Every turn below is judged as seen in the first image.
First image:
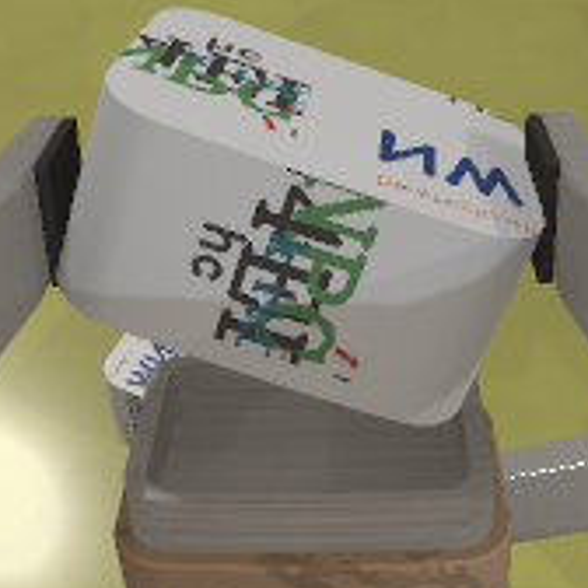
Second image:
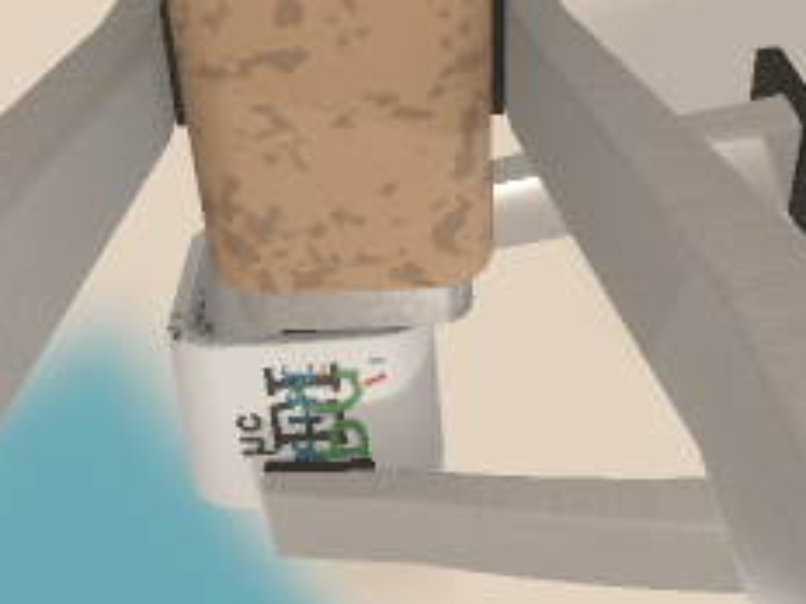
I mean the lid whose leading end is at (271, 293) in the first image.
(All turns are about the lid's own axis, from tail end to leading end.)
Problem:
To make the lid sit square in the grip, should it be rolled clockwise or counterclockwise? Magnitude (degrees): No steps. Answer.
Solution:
counterclockwise, 5°
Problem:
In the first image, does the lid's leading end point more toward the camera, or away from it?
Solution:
away
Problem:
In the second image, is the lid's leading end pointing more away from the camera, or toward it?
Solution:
toward
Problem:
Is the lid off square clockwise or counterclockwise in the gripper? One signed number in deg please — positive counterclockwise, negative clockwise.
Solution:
-5
